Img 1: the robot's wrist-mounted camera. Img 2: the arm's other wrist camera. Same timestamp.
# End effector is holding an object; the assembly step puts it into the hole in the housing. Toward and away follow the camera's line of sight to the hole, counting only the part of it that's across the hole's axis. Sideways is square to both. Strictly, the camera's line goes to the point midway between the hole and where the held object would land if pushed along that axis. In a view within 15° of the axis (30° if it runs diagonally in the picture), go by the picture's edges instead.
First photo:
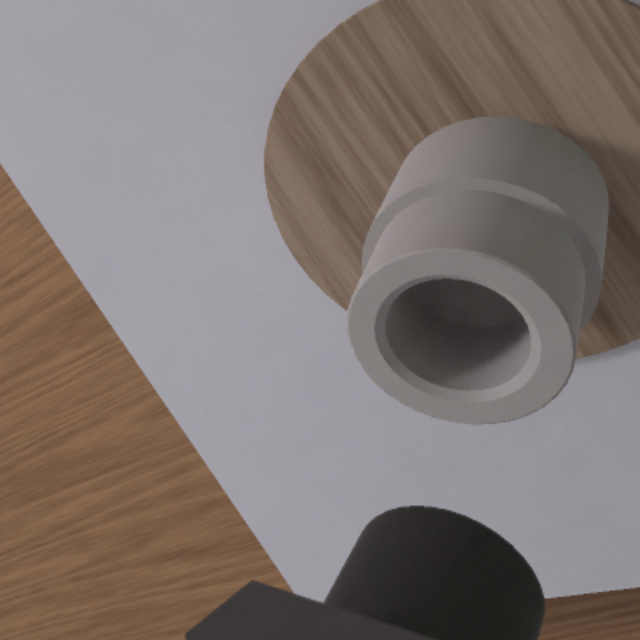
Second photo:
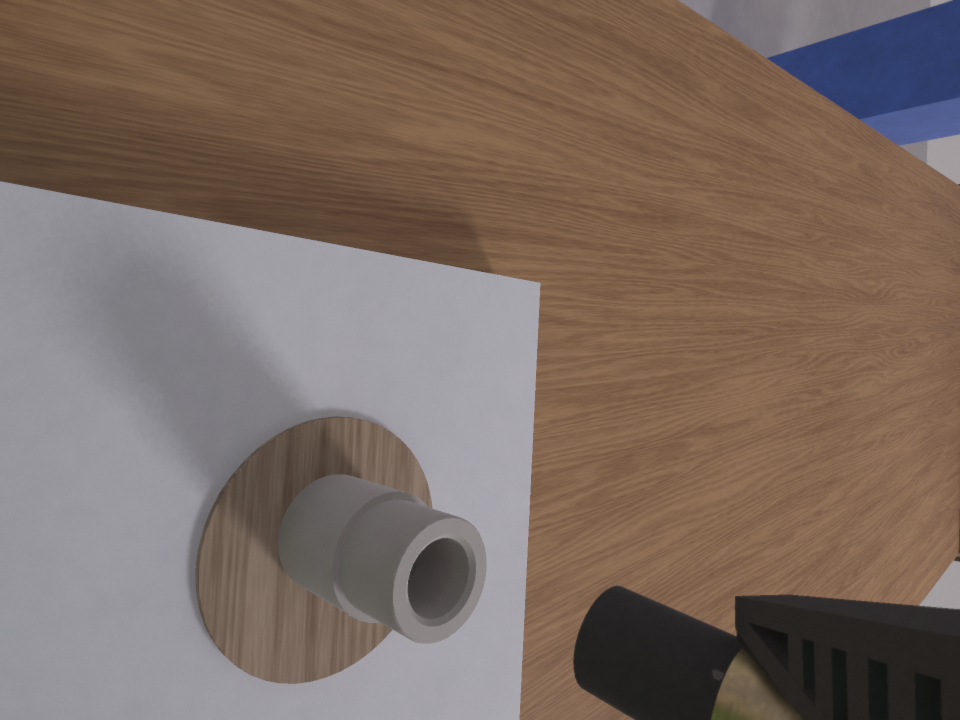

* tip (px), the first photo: (446, 578)
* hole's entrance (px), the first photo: (454, 339)
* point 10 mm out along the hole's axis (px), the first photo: (443, 375)
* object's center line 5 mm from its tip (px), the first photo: (435, 606)
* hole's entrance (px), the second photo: (442, 579)
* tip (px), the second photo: (603, 636)
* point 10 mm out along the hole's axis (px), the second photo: (472, 592)
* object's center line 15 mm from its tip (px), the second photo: (682, 677)
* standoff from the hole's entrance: 47.7 mm
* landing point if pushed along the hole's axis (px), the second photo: (430, 564)
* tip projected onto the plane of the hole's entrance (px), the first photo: (498, 355)
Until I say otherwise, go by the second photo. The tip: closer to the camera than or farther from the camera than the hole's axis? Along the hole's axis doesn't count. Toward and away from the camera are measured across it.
closer
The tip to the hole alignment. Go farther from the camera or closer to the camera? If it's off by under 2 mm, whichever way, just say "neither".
farther
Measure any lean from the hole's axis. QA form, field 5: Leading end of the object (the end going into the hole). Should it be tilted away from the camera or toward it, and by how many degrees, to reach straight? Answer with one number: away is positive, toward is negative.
4°
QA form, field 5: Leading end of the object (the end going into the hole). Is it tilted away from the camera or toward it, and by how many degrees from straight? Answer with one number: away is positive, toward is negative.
-4°
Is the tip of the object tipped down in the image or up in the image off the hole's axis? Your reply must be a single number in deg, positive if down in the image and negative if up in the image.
-4
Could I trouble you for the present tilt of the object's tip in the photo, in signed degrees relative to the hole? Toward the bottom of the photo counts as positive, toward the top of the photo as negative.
-4°
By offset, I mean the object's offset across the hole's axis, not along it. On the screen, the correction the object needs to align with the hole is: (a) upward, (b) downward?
(b) downward
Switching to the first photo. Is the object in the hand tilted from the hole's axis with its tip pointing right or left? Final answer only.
right
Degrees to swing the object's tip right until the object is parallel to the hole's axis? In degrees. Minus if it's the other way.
-5
